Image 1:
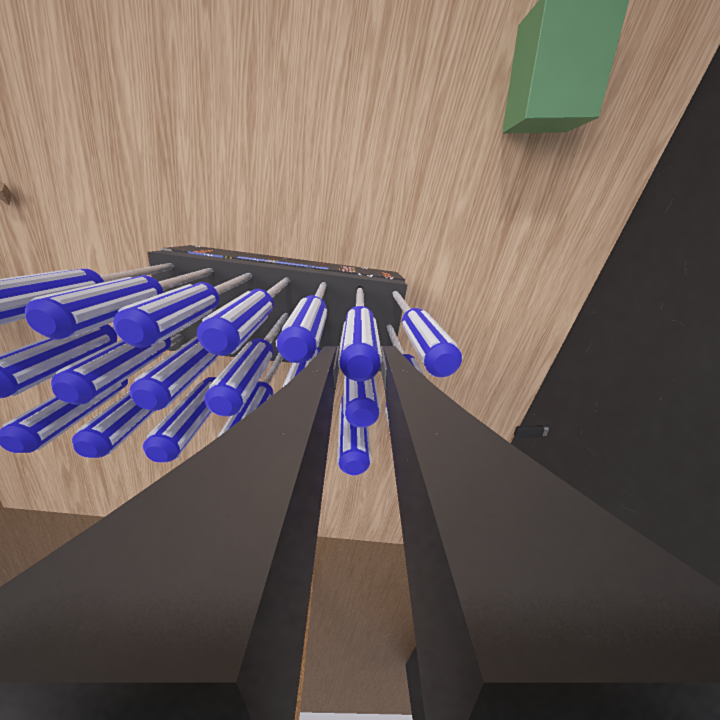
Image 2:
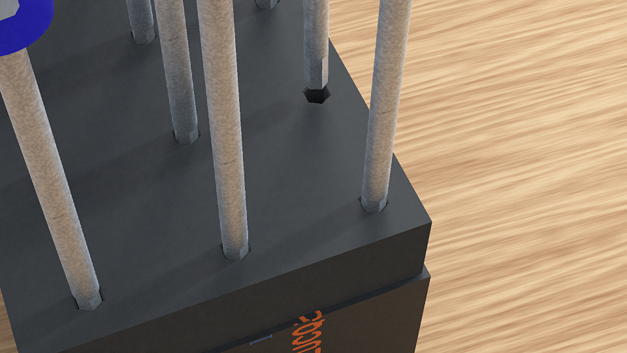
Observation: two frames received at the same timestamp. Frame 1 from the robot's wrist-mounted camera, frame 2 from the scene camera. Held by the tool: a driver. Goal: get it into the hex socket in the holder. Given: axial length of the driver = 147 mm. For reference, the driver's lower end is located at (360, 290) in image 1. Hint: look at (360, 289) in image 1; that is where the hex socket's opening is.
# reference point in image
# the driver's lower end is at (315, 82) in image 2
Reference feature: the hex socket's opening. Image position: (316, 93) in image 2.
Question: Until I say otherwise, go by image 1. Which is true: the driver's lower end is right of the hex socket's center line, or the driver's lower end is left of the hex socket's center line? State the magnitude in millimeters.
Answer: 0.1 mm left
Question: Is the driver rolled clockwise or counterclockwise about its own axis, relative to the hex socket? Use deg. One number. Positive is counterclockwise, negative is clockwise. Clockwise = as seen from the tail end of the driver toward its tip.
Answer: 7
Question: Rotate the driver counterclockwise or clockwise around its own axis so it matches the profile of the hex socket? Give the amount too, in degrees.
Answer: 7° clockwise
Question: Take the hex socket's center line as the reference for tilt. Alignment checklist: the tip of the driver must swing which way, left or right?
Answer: left
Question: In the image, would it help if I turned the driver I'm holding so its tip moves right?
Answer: No
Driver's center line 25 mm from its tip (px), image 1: (360, 296)
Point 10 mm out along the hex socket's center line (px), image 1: (360, 291)
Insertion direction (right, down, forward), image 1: [-0.04, -0.42, 0.91]
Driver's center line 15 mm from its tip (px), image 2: (316, 34)
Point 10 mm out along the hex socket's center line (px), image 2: (317, 63)
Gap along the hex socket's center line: 3.7 mm
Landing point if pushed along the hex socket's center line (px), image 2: (315, 93)
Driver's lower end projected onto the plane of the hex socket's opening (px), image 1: (359, 289)
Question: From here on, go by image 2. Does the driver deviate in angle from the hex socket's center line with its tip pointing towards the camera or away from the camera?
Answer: Towards
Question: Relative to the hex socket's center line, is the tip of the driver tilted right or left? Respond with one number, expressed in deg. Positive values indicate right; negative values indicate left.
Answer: 1
